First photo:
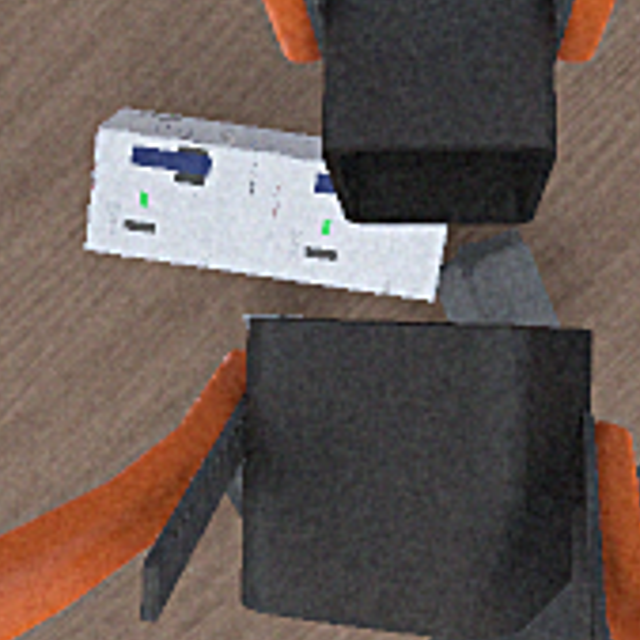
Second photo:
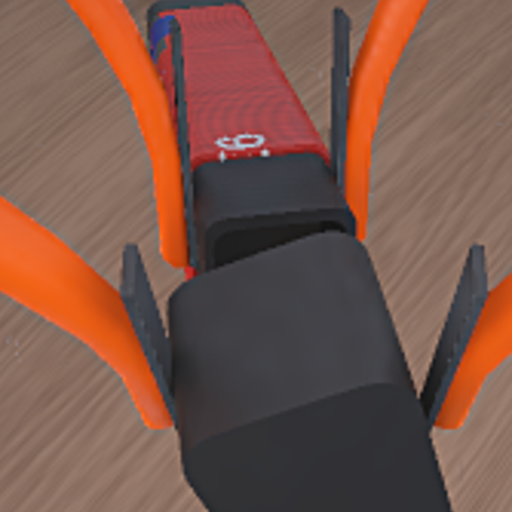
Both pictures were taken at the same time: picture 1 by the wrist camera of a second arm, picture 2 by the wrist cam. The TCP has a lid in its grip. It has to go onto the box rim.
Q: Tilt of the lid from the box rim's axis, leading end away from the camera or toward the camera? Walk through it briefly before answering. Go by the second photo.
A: If it were straight, the lid would be seen about 39° from end-on
It's seen about 45° from end-on
Its rear end leans 45 - 39 = 6° away from the camera, so its leading end points toward the camera
Final answer: toward

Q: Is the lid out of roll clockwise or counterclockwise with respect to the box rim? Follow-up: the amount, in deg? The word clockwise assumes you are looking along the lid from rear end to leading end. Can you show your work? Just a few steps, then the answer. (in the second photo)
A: Across its leading end, its midline runs from (208, 387) to (392, 326)
Matched to the box rim, that would run from (202, 367) to (394, 347)
So it's rolled about 18° counterclockwise
Final answer: counterclockwise, 18°

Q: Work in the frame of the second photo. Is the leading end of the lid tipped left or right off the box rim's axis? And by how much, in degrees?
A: right, 3°

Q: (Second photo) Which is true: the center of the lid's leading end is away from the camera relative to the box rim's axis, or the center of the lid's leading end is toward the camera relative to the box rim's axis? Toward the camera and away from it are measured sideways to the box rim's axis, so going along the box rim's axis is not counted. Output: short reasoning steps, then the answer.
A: The second photo: leading end at (299, 356), box rim at (282, 312)
The first photo: leading end at (437, 323), box rim at (439, 191)
Let g be the gap along the axis, d the offset away from the second photo's camera, and s the offset to the right in the second photo
s ≈ 0.3 mm
In the second photo it looks 6.1 mm out along the axis: 0.58 g + 0.81 d = 6.1
In the first photo it looks 12.5 mm out along the axis: 0.97 g + 0.23 d - 0.06 s = 12.5
Solving: g = 13.4 mm, d = -2.1 mm
Final answer: toward

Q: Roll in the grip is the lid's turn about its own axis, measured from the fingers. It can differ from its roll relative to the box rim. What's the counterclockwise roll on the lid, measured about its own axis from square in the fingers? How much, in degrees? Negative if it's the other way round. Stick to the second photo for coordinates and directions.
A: 17

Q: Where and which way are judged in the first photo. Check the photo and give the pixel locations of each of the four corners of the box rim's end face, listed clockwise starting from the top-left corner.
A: (317, 145), (561, 145), (530, 225), (347, 225)

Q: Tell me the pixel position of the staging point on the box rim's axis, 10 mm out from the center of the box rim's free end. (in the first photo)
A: (439, 291)

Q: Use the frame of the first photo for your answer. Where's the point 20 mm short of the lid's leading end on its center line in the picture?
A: (430, 532)

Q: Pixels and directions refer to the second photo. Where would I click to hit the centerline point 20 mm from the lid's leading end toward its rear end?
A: (327, 476)

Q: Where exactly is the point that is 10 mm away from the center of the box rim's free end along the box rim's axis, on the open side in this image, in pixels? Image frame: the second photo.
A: (296, 353)

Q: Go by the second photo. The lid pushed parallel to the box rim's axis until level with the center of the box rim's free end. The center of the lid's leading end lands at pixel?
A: (280, 300)

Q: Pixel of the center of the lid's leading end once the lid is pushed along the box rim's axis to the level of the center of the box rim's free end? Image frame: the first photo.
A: (437, 186)

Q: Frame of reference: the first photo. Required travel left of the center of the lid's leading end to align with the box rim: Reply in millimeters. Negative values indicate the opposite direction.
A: -0.2
